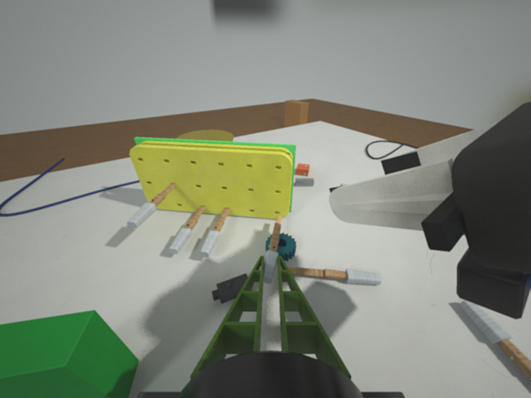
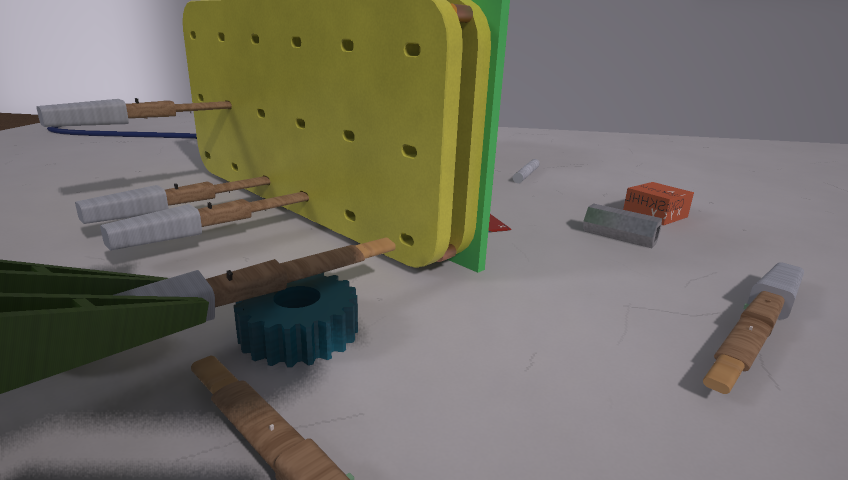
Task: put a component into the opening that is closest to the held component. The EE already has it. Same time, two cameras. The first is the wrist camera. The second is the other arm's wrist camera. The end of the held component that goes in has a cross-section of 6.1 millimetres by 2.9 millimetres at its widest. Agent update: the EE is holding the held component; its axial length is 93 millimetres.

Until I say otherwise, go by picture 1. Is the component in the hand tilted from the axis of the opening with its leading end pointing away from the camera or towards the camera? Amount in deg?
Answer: Away, 1°

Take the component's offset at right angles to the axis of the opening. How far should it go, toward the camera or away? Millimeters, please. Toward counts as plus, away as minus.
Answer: -3 mm

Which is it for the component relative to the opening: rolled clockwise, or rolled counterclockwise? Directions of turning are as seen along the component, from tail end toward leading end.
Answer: Clockwise

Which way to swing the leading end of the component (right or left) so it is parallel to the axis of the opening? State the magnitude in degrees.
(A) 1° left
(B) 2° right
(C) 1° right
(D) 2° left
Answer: D

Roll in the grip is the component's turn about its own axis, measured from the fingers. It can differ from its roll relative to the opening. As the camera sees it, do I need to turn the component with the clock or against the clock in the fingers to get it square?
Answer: against
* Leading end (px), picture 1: x=279, y=217
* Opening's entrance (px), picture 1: x=277, y=213
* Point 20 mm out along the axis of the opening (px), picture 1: x=275, y=222
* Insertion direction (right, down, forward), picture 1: [0.12, -0.56, 0.82]
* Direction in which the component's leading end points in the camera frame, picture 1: [0.15, -0.53, 0.83]
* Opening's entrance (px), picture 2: x=406, y=239
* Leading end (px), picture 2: x=390, y=243
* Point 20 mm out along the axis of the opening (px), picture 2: x=363, y=253
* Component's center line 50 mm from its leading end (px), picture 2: x=250, y=282
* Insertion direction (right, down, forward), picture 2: [0.71, -0.24, 0.67]
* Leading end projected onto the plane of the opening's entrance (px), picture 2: x=413, y=236
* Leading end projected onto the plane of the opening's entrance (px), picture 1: x=280, y=211

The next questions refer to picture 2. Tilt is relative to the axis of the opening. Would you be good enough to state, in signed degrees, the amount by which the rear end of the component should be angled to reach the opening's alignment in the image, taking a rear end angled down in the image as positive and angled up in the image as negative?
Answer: +2°

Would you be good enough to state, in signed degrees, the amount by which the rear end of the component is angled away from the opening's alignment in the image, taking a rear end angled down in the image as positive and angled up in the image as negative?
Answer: -2°

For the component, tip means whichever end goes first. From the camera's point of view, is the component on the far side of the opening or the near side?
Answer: The near side

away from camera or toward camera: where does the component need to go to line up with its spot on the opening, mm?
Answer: away from camera, 5 mm
